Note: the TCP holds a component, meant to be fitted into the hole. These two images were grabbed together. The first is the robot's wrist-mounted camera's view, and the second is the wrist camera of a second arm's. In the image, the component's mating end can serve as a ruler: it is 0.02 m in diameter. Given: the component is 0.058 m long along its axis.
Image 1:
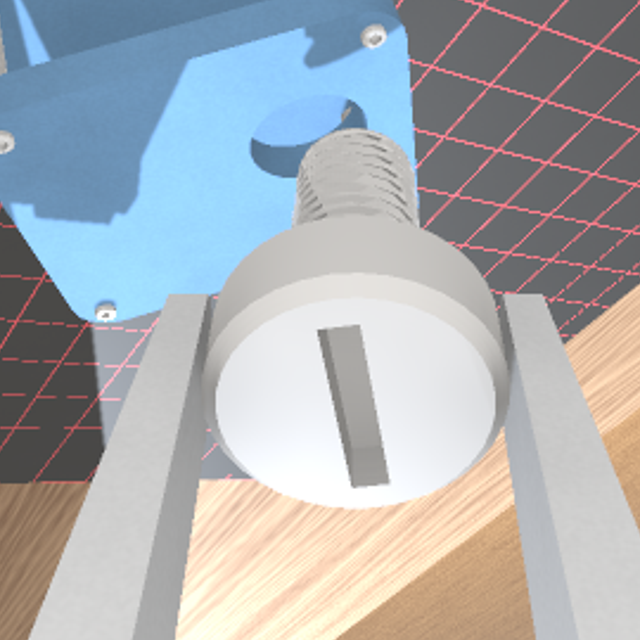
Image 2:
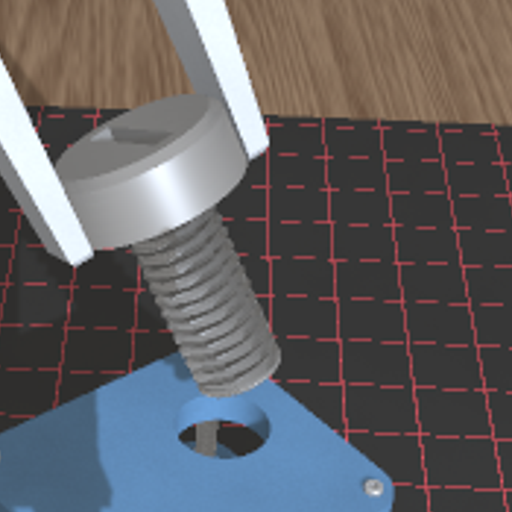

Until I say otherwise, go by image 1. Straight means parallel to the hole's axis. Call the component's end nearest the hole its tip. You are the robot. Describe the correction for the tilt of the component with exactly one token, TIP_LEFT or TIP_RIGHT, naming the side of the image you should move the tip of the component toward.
TIP_LEFT
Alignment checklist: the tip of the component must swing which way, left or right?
left
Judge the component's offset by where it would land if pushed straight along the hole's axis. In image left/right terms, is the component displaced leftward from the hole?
No
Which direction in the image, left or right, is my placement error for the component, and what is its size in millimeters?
Right, 5.1 mm
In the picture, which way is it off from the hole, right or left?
right
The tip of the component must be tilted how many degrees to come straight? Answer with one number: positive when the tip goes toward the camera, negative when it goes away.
+26°
